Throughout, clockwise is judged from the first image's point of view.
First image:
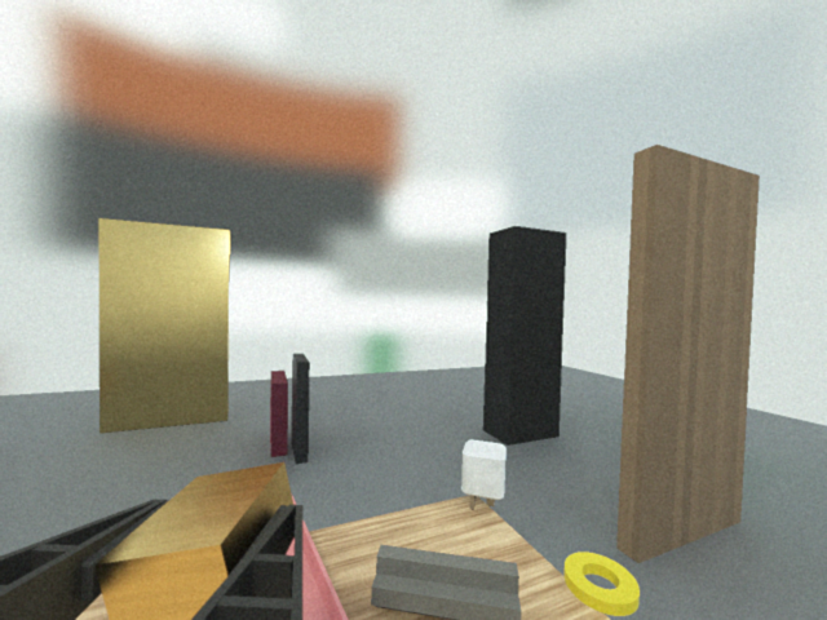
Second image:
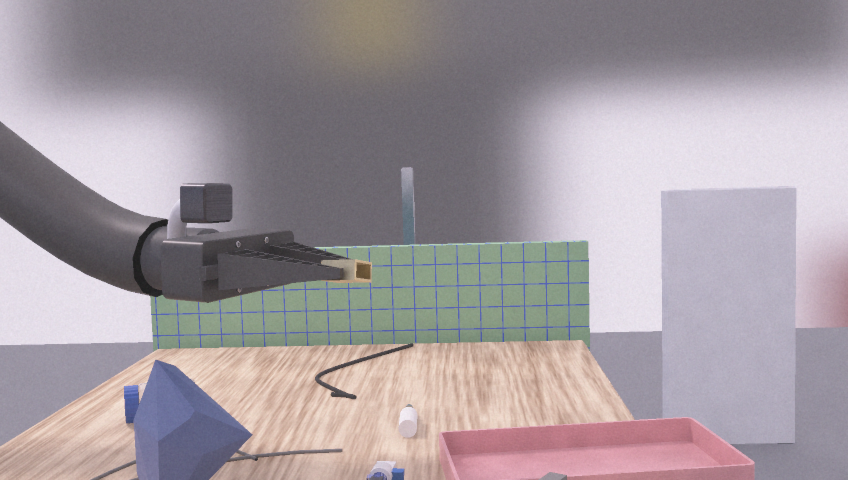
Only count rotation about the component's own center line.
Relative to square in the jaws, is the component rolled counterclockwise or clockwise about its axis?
counterclockwise
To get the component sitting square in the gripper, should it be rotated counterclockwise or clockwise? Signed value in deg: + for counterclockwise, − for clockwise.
-12
